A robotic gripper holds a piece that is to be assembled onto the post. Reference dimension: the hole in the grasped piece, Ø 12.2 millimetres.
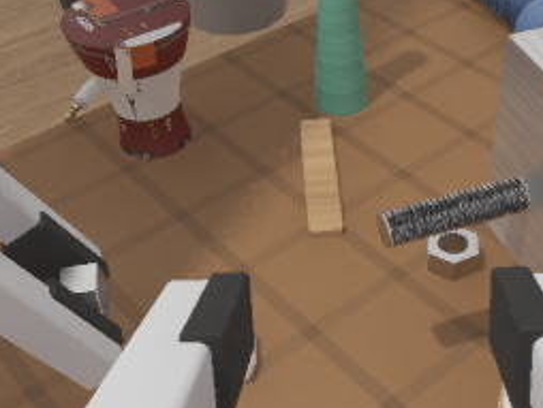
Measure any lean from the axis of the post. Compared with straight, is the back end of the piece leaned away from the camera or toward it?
Away from the camera

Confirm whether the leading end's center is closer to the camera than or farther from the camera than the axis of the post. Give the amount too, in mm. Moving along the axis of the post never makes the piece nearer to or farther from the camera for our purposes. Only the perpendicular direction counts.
Can't tell exactly from this view: probably between 2.0 mm farther and 13.0 mm farther. I'd look again from closer, or from another side.

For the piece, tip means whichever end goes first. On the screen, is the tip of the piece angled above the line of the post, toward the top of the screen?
No

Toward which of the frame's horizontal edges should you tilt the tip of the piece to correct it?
Toward the top edge
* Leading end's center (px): [104, 299]
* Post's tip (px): [383, 230]
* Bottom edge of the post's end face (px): [387, 248]
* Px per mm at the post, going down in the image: 3.3
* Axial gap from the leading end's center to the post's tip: 84.9 mm
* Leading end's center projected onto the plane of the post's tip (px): [375, 227]
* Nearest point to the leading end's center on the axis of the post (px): [104, 305]
